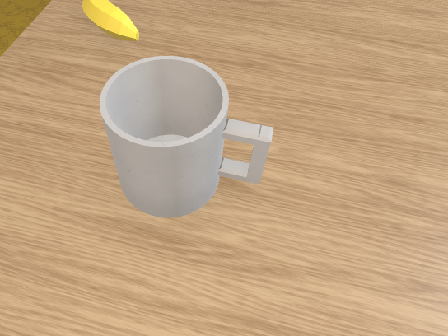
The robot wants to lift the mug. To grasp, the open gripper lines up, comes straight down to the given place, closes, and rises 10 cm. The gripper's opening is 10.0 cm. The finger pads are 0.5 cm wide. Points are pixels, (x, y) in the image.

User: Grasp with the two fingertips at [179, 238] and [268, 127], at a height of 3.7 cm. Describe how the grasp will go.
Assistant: It's held firmly, and lifts cleanly.
